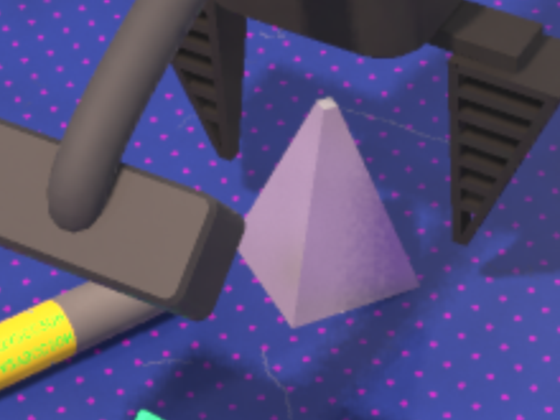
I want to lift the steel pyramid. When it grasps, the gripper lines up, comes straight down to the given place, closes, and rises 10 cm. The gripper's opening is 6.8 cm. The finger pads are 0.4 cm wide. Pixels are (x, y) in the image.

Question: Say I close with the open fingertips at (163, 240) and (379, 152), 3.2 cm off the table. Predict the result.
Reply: It's held firmly, and lifts cleanly.
